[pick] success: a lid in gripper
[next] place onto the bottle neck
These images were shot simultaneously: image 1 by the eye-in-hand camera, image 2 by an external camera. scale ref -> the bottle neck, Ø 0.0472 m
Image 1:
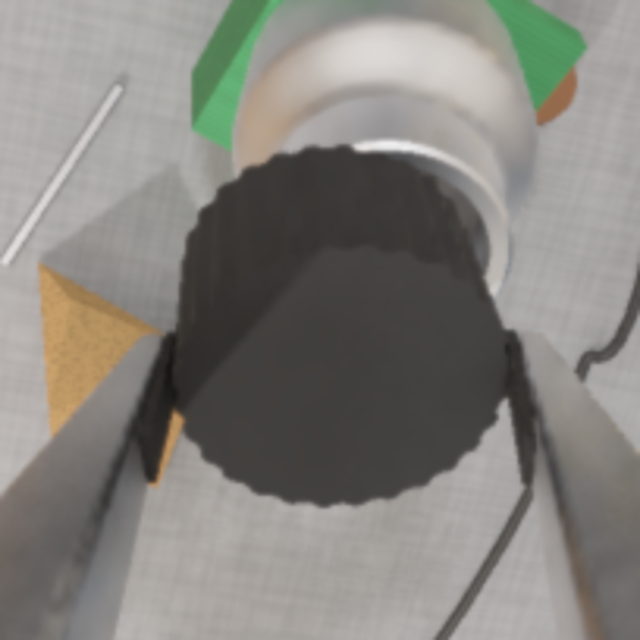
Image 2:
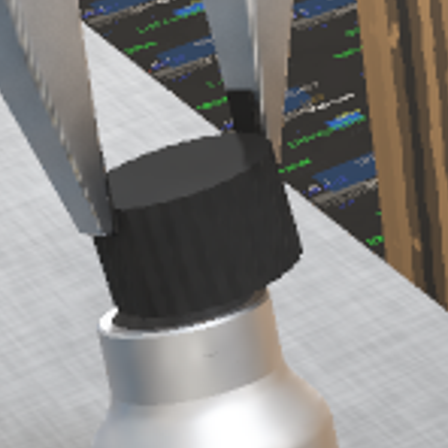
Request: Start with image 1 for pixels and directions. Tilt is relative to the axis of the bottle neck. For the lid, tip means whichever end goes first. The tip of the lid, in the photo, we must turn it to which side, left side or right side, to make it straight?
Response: right

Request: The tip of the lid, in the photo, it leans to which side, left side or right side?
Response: left

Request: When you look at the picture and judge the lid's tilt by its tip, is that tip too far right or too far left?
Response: The tip is too far left.

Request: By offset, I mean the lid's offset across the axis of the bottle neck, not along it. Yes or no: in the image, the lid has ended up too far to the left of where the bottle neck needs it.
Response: Yes

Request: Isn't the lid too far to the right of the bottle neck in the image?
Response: No
